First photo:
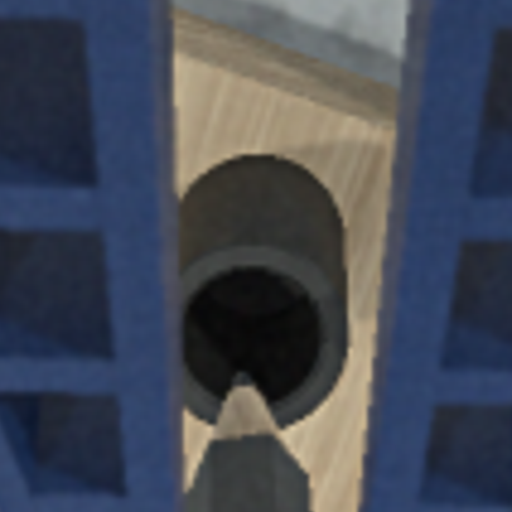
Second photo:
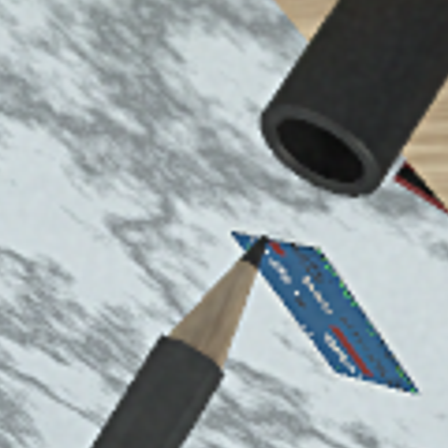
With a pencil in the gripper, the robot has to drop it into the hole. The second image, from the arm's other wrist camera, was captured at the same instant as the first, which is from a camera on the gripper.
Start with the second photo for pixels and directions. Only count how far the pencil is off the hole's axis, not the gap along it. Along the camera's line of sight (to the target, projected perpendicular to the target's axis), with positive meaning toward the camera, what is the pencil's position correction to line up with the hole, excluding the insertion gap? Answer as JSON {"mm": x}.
{"mm": -2}
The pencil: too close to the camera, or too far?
Too close
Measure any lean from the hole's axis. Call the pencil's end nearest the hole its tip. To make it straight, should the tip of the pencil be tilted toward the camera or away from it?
The tip should be tilted 6° away from the camera.
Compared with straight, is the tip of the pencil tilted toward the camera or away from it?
The tip is tilted 6° toward the camera.
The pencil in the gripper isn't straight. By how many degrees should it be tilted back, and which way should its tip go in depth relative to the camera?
6°, tip away from the camera
